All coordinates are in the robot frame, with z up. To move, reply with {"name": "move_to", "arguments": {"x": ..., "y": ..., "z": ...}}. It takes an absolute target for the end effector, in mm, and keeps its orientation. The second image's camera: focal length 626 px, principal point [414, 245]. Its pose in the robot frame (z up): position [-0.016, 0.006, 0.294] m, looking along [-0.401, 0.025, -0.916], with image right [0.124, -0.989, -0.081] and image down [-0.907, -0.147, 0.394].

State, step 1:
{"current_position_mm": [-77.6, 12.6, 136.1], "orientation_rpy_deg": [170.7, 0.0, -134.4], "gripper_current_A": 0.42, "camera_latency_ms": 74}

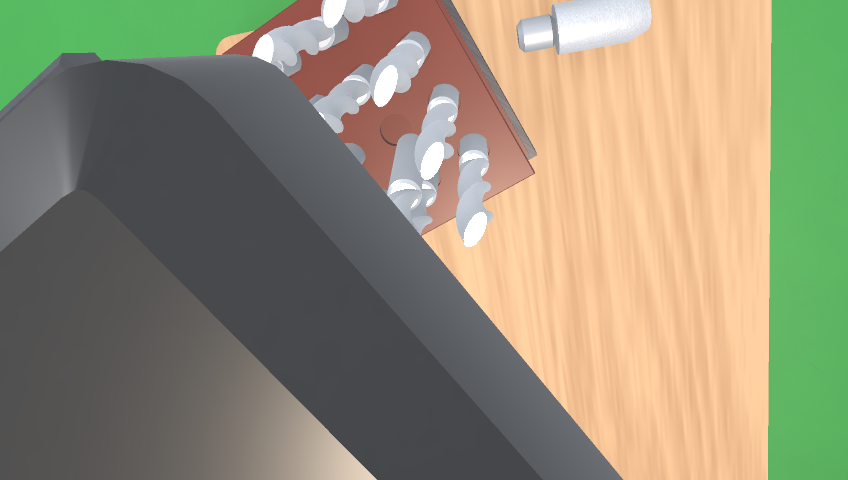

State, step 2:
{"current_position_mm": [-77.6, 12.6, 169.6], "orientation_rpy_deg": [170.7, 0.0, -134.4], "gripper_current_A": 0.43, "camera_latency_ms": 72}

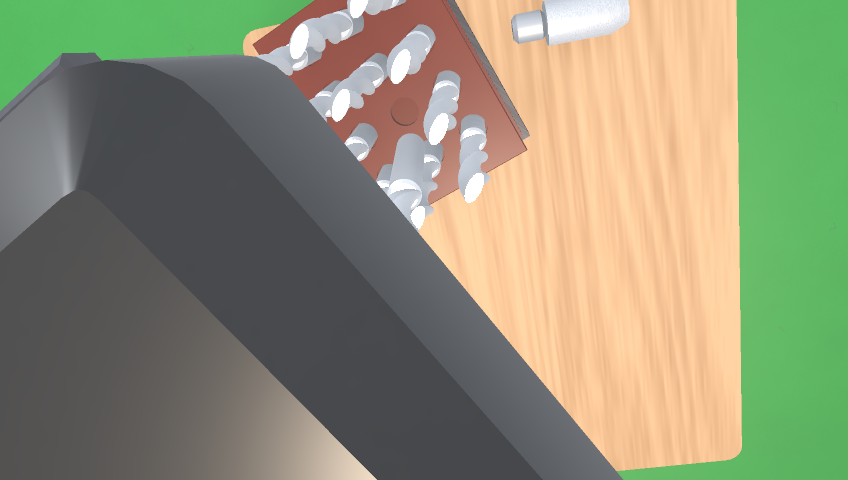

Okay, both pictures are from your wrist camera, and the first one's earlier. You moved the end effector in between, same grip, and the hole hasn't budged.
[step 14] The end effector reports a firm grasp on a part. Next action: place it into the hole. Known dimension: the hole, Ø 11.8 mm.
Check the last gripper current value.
0.43 A
